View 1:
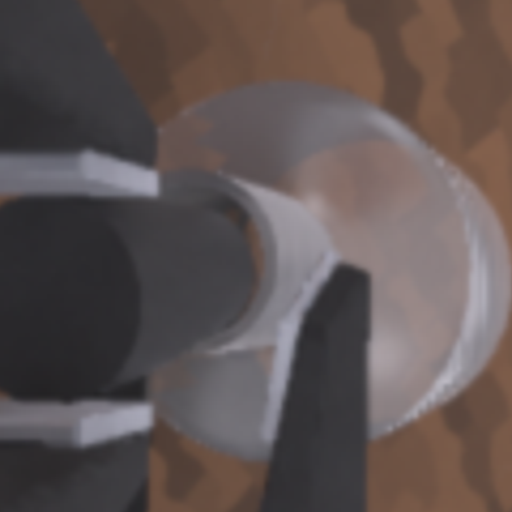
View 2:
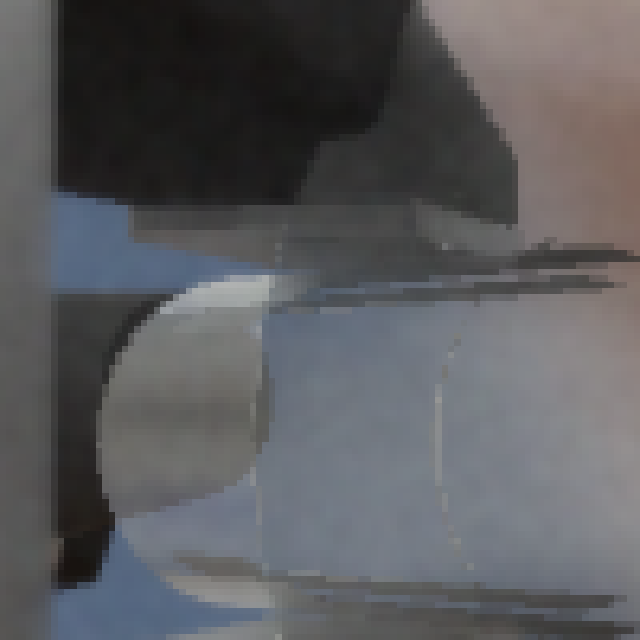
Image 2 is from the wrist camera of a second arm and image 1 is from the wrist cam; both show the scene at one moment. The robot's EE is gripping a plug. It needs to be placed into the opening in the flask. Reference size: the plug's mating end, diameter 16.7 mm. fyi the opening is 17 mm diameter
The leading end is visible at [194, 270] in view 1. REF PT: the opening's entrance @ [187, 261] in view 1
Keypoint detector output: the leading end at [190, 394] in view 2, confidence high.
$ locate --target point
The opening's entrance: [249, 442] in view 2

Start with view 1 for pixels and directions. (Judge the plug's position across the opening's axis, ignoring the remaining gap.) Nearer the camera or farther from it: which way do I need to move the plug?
Farther from it.
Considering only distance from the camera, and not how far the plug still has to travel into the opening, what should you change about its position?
Move it farther from the camera
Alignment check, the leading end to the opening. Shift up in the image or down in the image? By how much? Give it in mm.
up, 1 mm
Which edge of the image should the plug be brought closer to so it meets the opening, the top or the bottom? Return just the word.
top
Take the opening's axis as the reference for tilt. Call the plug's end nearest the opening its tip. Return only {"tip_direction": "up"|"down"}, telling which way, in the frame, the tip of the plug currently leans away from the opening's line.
{"tip_direction": "up"}
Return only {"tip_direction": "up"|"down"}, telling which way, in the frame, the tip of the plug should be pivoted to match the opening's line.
{"tip_direction": "down"}
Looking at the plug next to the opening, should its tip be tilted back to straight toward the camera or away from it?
Its tip should be tilted back away from the camera.
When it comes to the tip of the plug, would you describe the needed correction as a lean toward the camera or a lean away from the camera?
Away
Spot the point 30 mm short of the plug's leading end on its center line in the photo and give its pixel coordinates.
[57, 298]
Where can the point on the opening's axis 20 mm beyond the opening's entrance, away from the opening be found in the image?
[127, 255]
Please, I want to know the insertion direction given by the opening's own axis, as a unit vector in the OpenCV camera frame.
[0.20, 0.04, 0.98]
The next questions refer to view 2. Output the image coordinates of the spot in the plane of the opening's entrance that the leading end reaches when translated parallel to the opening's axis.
[247, 392]
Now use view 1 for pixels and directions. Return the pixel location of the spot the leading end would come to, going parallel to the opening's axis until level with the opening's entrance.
[212, 272]
